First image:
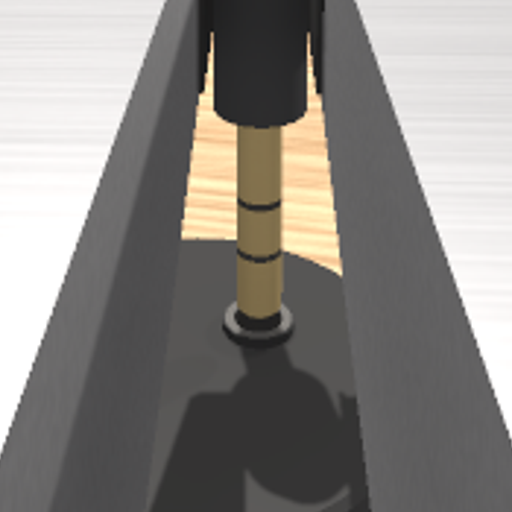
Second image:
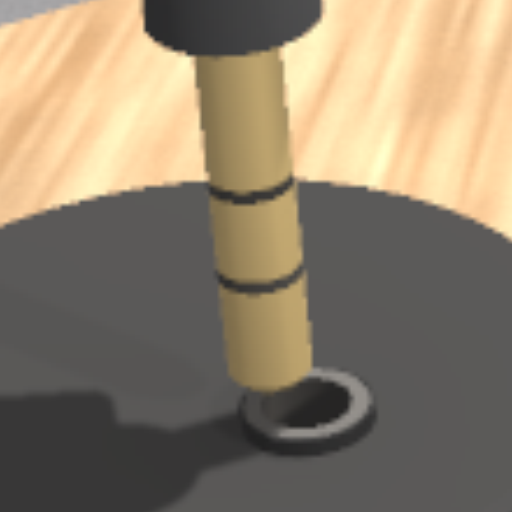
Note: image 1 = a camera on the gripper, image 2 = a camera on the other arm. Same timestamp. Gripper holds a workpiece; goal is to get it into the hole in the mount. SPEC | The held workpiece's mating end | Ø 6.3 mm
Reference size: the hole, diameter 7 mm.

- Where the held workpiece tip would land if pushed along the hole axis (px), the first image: (258, 327)
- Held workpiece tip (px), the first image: (259, 309)

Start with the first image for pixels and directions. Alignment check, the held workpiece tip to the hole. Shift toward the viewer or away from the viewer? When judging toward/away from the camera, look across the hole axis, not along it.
Away

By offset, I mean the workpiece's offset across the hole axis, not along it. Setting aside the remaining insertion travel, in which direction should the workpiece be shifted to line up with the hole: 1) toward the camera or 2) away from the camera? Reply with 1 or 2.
2
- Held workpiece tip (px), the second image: (271, 376)

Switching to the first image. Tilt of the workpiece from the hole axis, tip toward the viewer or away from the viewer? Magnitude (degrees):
0 degrees
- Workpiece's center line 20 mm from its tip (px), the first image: (259, 176)
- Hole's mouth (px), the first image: (258, 317)

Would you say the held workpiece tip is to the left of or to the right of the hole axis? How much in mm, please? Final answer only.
0.1 mm right
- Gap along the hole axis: 2.9 mm
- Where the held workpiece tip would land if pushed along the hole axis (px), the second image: (274, 409)
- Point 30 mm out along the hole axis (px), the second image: (270, 46)
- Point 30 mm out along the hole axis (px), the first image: (259, 120)

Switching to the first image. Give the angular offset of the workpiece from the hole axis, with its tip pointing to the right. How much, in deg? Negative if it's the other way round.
0
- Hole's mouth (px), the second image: (306, 403)

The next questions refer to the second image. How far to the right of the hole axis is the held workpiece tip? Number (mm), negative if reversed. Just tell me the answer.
-2.4

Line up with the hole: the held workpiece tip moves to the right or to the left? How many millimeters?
2.4 mm right
